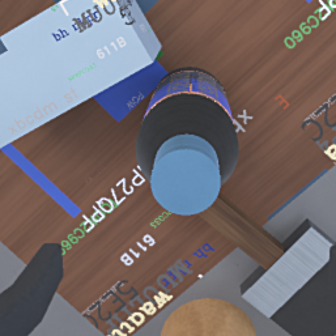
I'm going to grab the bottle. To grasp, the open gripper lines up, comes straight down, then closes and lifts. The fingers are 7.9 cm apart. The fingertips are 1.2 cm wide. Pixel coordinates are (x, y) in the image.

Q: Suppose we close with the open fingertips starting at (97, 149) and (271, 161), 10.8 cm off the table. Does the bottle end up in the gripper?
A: Yes
